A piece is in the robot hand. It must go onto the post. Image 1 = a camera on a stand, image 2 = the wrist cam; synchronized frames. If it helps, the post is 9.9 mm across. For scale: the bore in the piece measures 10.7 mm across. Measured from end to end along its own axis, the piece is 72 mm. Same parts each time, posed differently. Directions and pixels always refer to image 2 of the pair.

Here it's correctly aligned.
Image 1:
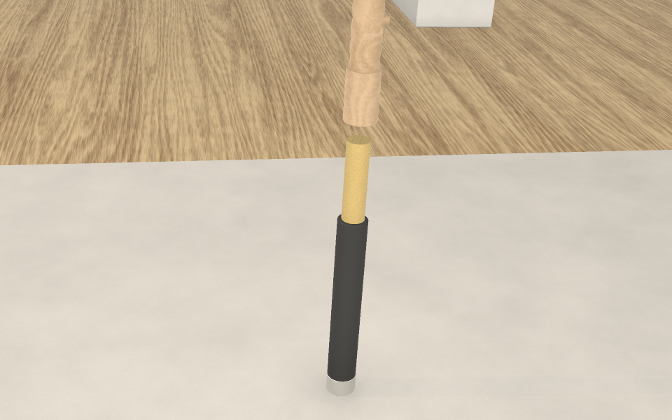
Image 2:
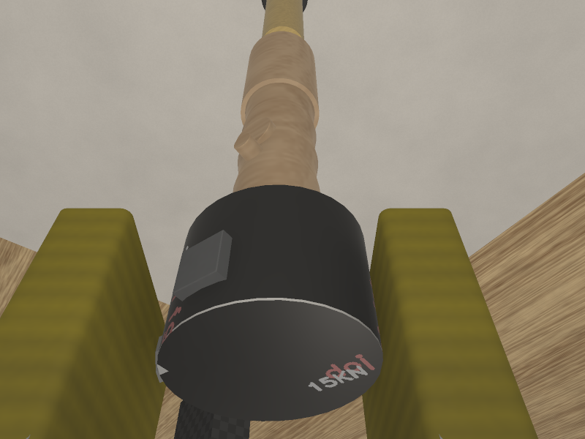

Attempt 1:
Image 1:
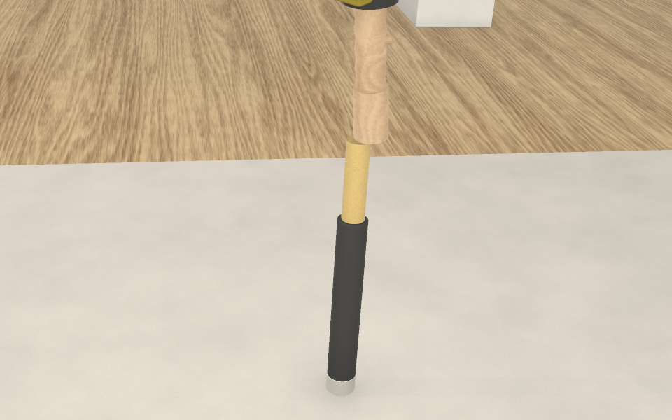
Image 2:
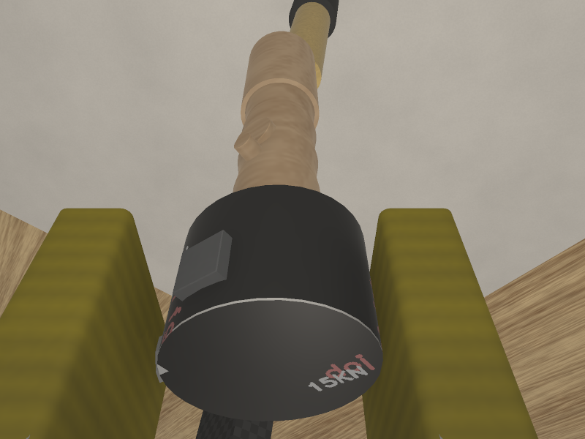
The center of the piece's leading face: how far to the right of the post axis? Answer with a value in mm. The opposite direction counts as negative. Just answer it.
-4.2
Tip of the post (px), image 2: (298, 76)
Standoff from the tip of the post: 1.5 mm

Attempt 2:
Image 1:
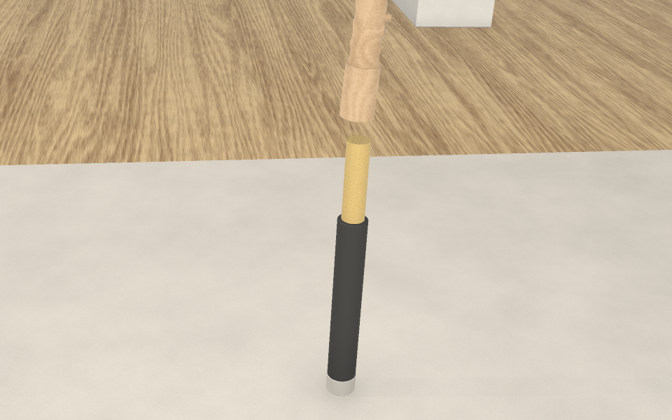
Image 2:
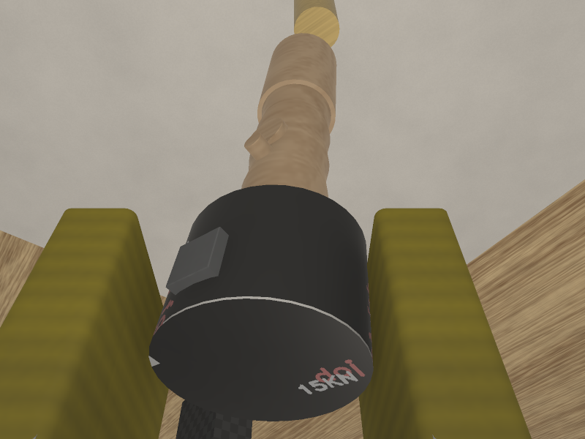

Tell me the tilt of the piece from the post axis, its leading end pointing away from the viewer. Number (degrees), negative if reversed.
1

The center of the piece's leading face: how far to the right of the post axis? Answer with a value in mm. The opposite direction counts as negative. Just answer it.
-3.4
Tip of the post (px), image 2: (316, 30)
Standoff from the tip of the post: 7.6 mm

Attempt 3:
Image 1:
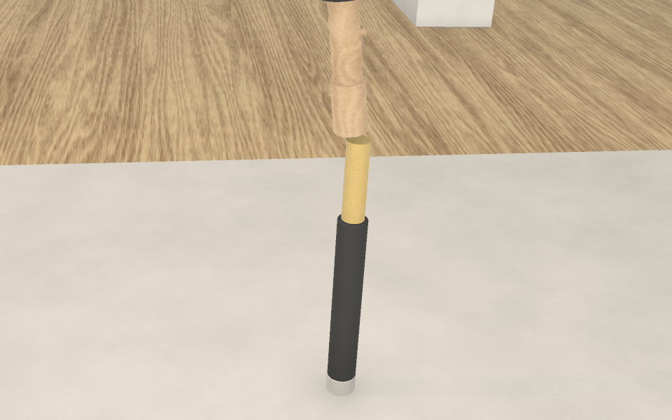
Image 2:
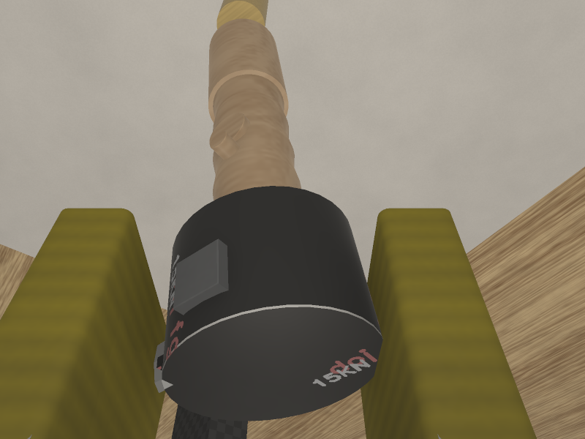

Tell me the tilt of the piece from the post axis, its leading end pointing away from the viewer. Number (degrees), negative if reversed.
-1

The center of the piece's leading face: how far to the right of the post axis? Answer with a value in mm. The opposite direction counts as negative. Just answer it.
1.6
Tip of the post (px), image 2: (240, 26)
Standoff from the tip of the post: 2.7 mm
